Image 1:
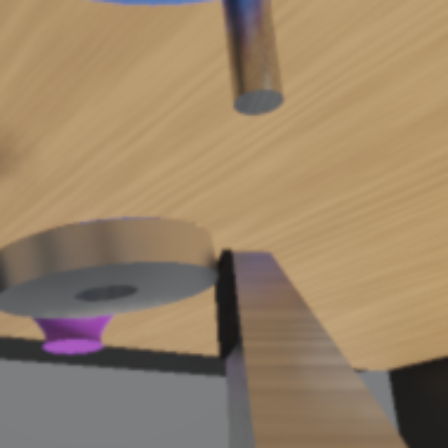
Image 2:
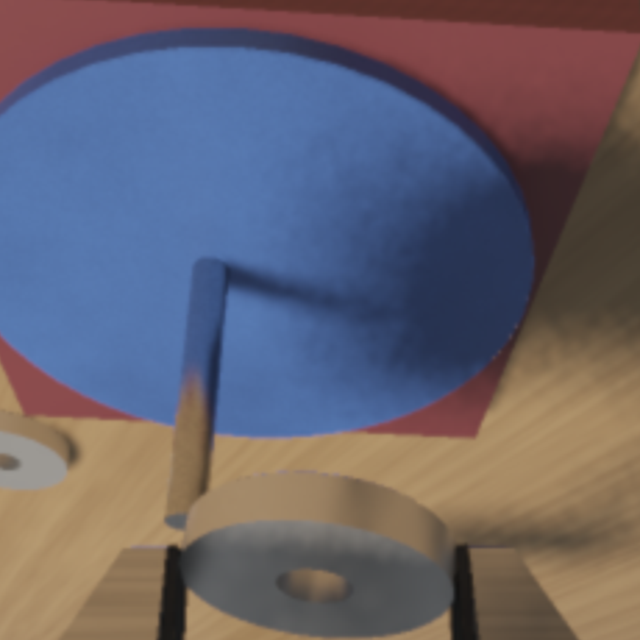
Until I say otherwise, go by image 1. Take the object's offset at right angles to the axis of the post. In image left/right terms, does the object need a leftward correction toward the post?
No

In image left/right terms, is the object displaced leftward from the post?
Yes

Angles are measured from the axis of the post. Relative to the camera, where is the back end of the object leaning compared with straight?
Away from the camera

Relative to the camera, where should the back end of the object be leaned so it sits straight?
Toward the camera

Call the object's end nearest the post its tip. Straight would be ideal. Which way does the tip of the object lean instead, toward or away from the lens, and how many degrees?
Toward the lens, 4°

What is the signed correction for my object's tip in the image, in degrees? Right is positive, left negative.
4°

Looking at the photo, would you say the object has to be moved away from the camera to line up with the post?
No

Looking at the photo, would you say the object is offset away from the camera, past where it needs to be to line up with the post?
Yes
